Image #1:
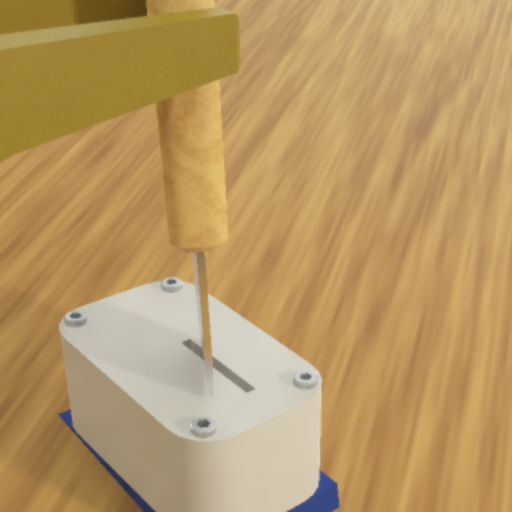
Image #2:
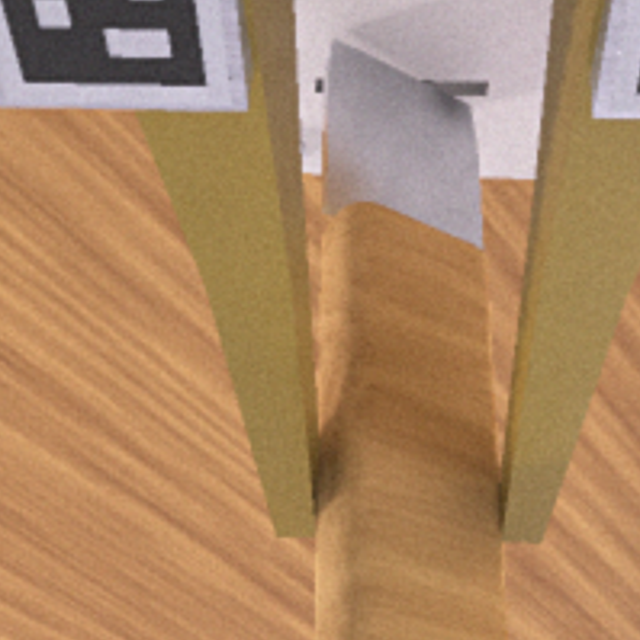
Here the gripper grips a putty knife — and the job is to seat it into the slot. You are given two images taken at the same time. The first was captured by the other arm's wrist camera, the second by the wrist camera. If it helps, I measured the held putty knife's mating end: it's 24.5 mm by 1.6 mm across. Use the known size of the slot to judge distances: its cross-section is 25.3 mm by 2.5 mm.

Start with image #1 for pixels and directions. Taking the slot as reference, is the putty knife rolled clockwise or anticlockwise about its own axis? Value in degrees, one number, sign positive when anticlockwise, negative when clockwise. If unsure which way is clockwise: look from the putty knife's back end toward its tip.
-30.0
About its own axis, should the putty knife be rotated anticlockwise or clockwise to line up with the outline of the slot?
anticlockwise
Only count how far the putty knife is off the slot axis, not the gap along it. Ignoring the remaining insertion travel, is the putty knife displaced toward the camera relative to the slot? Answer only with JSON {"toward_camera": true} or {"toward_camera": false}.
{"toward_camera": true}
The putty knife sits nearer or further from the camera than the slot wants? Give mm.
Nearer, 1.5 mm.
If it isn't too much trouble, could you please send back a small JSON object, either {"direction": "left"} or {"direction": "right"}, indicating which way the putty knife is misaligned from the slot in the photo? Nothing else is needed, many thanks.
{"direction": "left"}
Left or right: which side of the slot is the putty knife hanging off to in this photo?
left
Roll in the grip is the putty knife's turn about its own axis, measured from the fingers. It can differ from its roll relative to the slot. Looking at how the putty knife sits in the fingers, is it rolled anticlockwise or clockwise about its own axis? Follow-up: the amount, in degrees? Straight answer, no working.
clockwise, 30.0°
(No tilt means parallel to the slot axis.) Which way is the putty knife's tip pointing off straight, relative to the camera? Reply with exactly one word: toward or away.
toward
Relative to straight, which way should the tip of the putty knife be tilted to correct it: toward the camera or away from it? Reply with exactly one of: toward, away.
away
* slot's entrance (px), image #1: [217, 364]
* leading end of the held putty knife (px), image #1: [206, 367]
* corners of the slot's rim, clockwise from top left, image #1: [180, 342], [190, 338], [256, 388], [246, 393]
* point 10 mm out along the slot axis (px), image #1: [215, 326]
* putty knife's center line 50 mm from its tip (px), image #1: [190, 150]
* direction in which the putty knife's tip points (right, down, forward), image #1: [-0.01, 0.86, 0.51]
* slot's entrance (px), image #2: [401, 87]
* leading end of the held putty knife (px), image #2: [401, 74]
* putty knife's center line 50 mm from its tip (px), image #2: [406, 344]
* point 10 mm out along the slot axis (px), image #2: [399, 136]
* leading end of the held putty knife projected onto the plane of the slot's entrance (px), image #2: [401, 71]
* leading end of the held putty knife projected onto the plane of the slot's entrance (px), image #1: [206, 369]
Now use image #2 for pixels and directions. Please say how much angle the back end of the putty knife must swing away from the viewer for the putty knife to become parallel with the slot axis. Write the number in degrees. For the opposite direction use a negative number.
0.1
